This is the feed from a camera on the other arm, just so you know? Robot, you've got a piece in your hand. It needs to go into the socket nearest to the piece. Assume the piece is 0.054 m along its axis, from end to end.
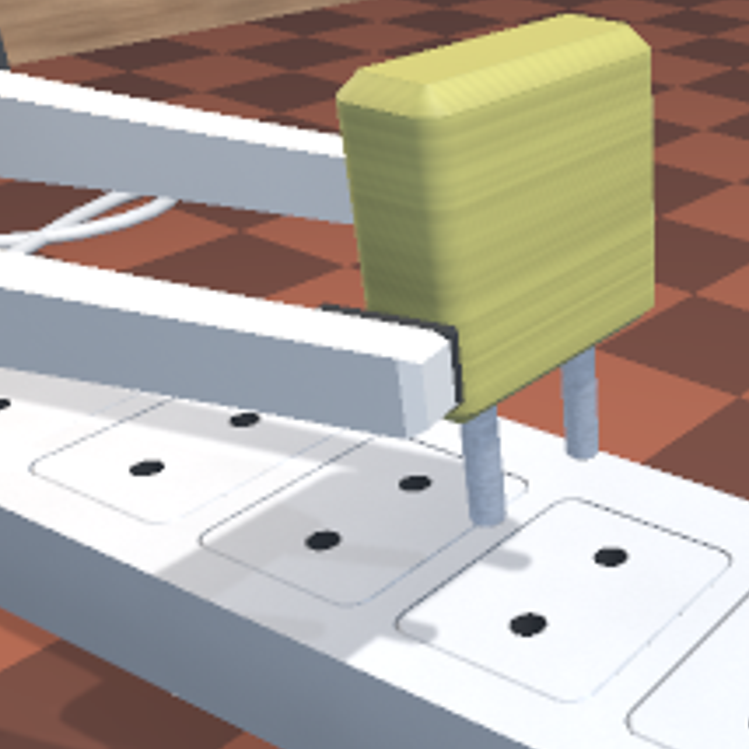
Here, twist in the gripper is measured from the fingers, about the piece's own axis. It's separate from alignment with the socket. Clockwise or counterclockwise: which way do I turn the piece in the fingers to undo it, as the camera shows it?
counterclockwise
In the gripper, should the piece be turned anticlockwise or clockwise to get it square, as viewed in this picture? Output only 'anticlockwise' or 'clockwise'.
anticlockwise
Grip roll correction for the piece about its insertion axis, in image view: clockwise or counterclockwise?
counterclockwise
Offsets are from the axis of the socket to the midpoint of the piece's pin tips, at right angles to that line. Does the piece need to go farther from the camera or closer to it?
Farther from the camera, by 5.6 mm.
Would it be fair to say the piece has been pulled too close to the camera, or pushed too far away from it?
pulled
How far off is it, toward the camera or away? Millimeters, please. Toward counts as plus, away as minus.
+5.6 mm
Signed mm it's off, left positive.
3.6 mm
